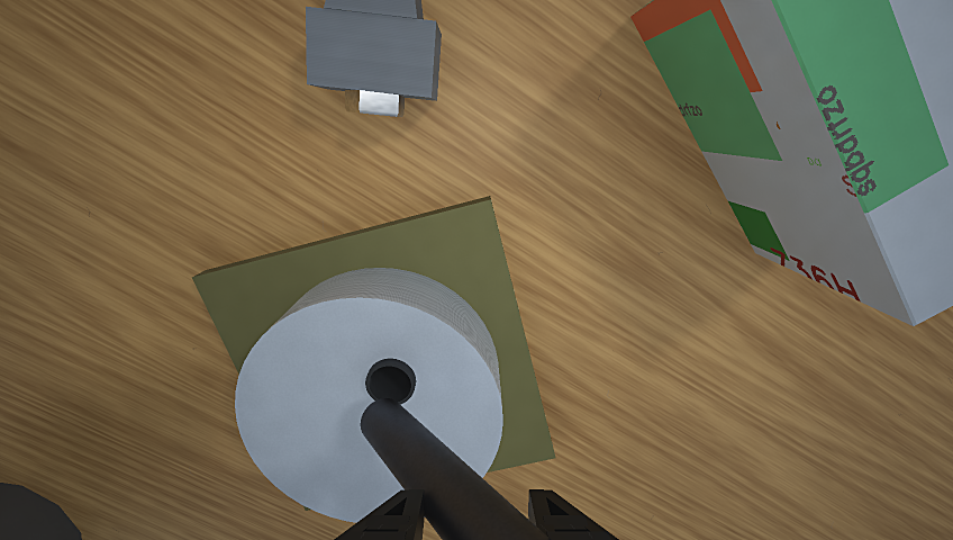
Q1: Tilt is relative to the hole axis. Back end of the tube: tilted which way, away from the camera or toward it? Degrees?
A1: Toward the camera, 24°
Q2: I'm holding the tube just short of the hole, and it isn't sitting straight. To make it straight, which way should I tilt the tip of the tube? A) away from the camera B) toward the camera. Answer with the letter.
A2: B
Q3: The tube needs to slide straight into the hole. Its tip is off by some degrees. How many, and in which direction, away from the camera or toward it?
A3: 24 degrees, away from the camera.
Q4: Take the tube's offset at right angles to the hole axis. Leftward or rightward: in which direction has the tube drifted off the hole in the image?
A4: Rightward
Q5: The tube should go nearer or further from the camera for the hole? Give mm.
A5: Nearer, 4.1 mm.
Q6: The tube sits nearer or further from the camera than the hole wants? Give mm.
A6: Further, 4.1 mm.
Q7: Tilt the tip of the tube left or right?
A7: Right
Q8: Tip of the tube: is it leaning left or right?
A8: Left.
